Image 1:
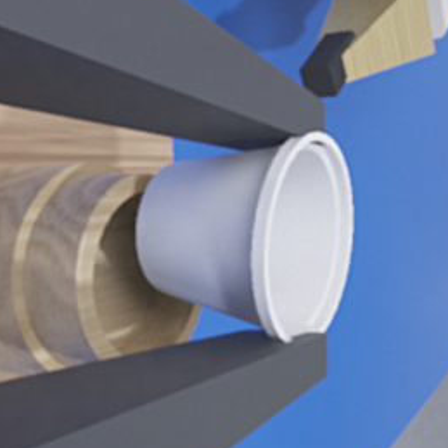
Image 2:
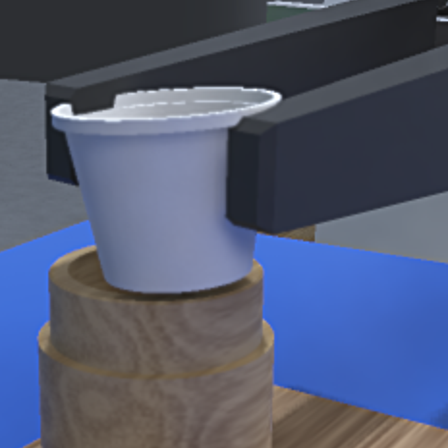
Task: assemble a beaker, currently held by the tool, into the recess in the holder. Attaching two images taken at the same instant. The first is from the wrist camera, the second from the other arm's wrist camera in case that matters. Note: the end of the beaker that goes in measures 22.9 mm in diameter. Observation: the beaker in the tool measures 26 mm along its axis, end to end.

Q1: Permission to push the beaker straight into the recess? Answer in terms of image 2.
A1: Not yet. Swing the beaker's rear end 4° to the right, pivoting on its leading end. Shift the beaker 3.5 mm to the left and 8.6 mm away from the viewer. Then push it straight in.
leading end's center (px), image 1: (177, 227)
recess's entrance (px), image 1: (151, 275)
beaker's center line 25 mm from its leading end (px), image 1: (307, 240)
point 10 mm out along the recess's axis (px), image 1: (200, 278)
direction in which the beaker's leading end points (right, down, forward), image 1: [-0.91, -0.10, 0.41]
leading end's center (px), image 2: (178, 270)
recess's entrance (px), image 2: (156, 267)
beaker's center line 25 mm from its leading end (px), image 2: (167, 109)
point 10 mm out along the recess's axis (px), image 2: (156, 207)
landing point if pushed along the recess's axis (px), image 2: (178, 283)
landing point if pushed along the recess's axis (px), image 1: (167, 227)
